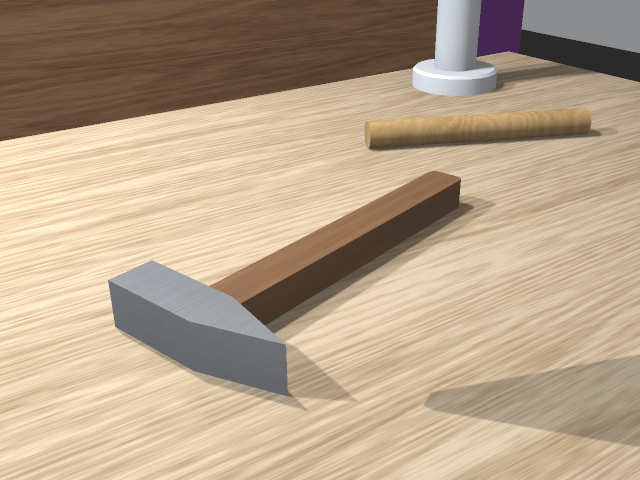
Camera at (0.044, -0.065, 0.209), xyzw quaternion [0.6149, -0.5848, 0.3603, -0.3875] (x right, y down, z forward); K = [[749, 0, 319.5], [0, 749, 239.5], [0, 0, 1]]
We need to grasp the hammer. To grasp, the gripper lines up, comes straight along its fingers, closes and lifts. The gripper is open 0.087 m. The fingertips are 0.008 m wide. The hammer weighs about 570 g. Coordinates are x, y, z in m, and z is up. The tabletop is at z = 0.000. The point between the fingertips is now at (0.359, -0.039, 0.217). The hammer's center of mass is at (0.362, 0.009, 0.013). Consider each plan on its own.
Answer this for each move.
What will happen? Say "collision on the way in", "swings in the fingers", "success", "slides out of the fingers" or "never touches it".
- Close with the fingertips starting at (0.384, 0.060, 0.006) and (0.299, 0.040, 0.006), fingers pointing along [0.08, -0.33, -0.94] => slides out of the fingers
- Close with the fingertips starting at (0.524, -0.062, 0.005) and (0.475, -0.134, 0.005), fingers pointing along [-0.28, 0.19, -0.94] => swings in the fingers
